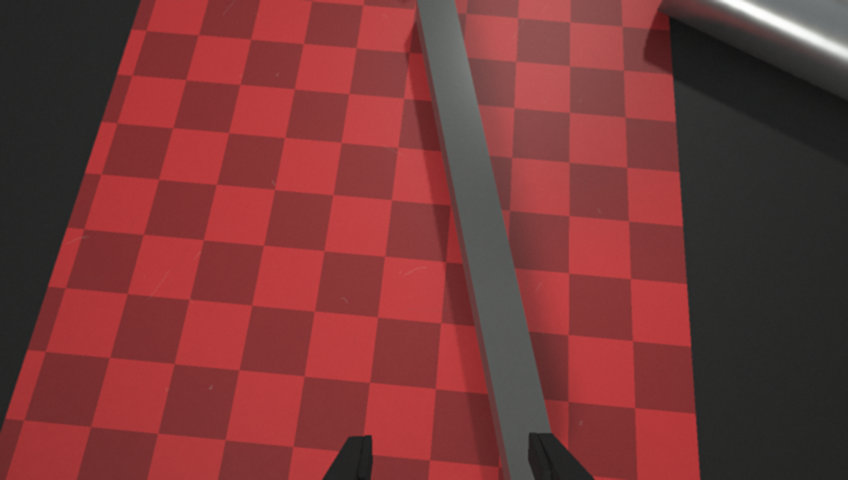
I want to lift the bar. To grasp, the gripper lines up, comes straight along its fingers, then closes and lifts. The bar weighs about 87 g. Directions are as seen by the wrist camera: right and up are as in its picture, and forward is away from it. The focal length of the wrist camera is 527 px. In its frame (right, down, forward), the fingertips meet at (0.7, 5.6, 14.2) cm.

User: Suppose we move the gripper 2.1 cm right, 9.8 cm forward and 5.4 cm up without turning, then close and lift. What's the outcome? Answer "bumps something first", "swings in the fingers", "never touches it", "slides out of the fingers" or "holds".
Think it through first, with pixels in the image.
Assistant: Open fingertips: (439, 245) and (531, 244)
Their height above the table: 1.7 cm
Way in: clear.
The fingers overlap it by 0.6 cm from their tips.
Width at the pads: 2.0 cm
Once gripped, the pads press on it about 10° from head-on.
Weight: about 87 g
Center of mass: (475, 207)
The pads can hold that.
Answer: holds

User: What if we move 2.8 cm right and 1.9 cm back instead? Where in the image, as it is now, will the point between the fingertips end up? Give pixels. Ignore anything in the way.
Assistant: (575, 478)

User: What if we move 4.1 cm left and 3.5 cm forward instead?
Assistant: (323, 405)
